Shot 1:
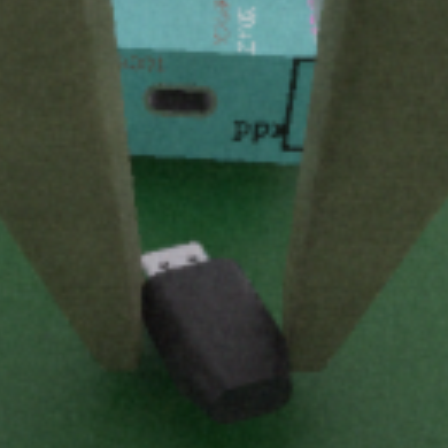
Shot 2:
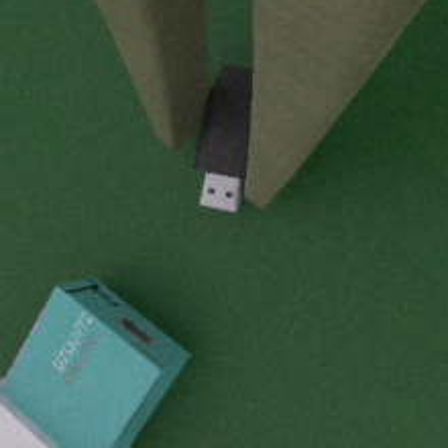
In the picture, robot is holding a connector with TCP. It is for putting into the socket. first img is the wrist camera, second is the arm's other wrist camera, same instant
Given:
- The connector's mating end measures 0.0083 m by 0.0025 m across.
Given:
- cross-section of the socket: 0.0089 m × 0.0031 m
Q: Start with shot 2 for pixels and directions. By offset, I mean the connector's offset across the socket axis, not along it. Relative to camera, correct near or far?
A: Near

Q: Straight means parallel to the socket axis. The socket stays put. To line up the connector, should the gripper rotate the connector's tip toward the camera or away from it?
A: Rotate the tip 8° away from the camera.

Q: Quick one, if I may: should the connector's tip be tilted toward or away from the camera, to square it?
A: Away

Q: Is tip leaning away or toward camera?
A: toward

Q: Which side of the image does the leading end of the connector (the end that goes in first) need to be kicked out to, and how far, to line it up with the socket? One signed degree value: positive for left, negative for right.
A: 20°

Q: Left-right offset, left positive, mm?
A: -1.2 mm

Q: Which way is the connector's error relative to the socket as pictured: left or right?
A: Right

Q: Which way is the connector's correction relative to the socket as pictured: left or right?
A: Left
